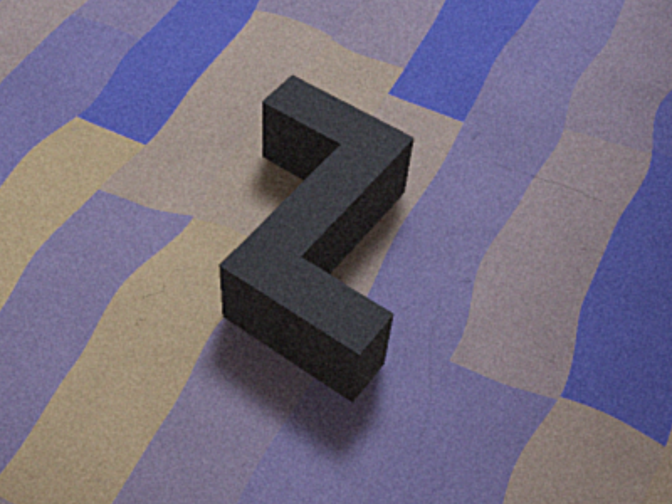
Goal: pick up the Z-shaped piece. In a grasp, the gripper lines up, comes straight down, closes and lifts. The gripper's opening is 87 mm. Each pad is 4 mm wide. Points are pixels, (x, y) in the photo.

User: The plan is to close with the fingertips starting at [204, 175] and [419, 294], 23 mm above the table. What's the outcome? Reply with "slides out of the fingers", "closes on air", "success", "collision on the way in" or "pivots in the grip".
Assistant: success
